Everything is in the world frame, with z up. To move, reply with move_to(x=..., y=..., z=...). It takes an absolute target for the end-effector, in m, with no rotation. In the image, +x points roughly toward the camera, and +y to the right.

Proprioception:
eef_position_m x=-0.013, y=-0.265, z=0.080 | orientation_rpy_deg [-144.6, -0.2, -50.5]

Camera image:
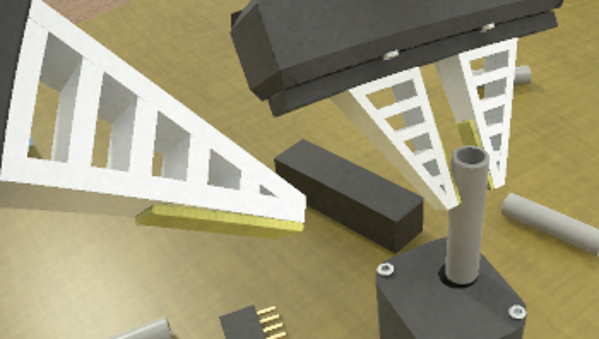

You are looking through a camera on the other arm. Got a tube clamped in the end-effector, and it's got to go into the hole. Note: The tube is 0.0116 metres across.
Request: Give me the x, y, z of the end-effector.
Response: x=-0.013, y=-0.265, z=0.080
